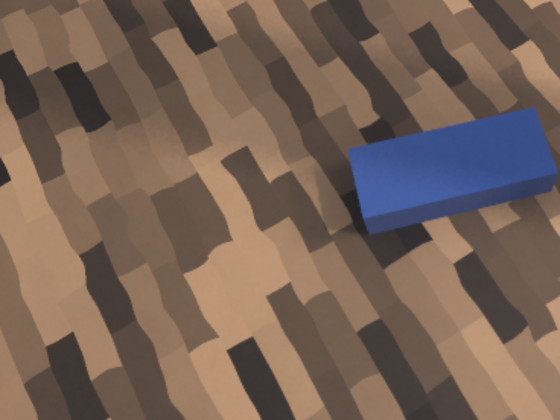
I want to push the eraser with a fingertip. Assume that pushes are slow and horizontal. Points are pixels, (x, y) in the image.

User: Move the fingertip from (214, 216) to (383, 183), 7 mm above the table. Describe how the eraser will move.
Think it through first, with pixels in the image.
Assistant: In the image, it goes mostly right.
The center of mass is at (452, 170).
The push's line passes through the center of mass.
Pushing right, through the center of mass, slides it with almost no turn.
Answer: It slides along with almost no turn.
